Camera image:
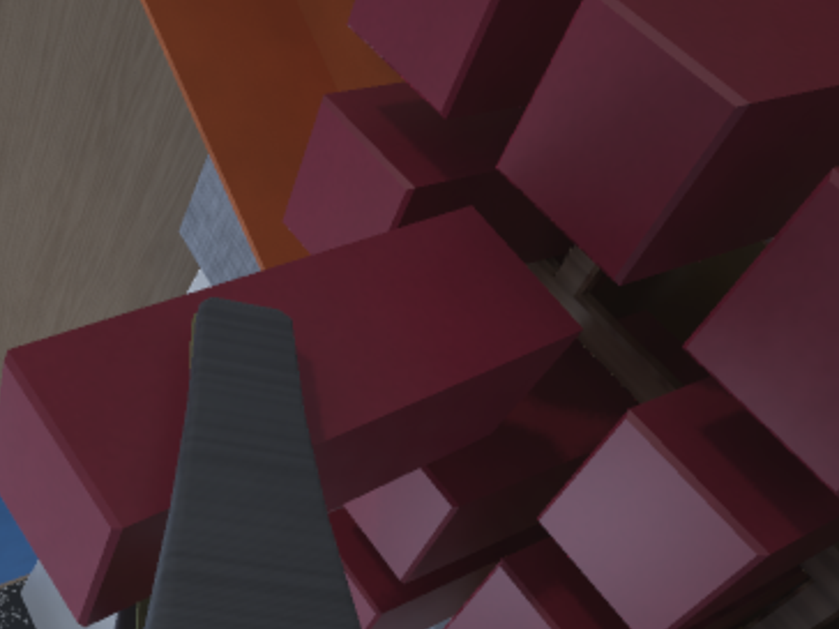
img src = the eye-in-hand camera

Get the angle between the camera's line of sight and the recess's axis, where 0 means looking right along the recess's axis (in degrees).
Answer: 35
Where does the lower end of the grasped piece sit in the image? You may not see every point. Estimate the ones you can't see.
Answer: [485, 323]
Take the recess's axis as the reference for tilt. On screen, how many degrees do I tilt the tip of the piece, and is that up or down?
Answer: 3°, down
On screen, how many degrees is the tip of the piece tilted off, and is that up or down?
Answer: 3°, up
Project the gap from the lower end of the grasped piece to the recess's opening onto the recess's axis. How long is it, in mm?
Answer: 30.8 mm
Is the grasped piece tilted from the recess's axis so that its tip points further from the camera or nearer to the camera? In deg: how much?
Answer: 2 degrees further
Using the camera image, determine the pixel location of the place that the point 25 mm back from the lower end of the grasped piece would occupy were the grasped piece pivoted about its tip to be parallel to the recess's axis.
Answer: [292, 384]
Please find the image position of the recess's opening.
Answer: [676, 287]
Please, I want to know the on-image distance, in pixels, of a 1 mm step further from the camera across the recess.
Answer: 8.0
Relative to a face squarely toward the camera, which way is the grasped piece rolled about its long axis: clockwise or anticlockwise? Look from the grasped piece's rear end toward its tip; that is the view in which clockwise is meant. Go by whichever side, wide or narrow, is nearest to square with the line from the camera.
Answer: anticlockwise
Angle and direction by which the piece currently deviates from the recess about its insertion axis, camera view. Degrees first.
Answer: 6° clockwise
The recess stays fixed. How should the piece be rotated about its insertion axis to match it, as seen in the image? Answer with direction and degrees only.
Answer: counterclockwise 6 degrees
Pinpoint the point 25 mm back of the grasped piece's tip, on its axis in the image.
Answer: [302, 396]
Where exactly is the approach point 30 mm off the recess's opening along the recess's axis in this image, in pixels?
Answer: [495, 347]
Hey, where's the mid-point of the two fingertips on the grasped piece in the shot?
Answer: [208, 394]
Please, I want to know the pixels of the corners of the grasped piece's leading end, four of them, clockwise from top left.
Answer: [476, 211], [580, 327], [493, 426], [406, 320]
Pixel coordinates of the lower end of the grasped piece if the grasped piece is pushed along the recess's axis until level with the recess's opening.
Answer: [672, 265]
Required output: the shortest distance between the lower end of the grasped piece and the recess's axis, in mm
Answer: 2.6
